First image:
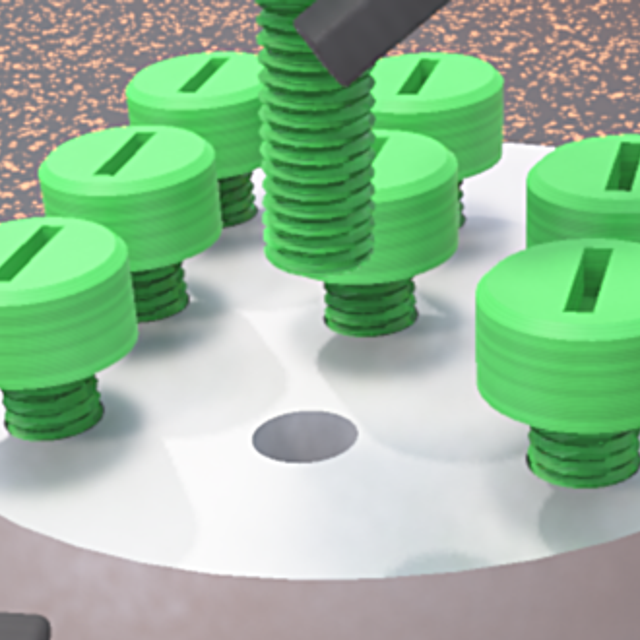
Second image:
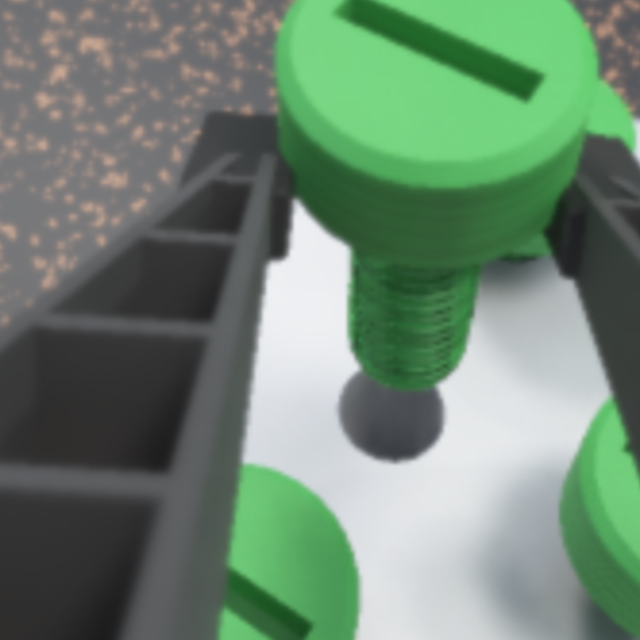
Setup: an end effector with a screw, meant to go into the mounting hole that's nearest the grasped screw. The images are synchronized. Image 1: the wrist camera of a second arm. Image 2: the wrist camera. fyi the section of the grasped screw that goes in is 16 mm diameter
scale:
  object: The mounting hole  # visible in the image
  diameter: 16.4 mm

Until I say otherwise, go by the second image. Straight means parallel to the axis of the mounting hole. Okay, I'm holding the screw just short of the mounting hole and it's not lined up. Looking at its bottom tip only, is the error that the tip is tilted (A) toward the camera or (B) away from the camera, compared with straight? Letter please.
B
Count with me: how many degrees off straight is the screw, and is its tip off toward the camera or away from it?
2.5 degrees, away from the camera.
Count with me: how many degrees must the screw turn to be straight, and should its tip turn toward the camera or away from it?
2.5 degrees, toward the camera.
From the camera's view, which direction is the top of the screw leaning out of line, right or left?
Left
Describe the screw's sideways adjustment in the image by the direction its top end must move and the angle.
Right, 2.2°
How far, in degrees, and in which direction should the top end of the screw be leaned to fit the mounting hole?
2.2° to the right
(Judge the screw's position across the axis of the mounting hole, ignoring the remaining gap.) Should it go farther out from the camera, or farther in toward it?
Farther out from the camera, 4.1 mm.
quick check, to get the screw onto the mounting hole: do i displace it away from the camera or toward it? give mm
away from the camera, 4.1 mm
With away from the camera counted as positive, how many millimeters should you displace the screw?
4.1 mm
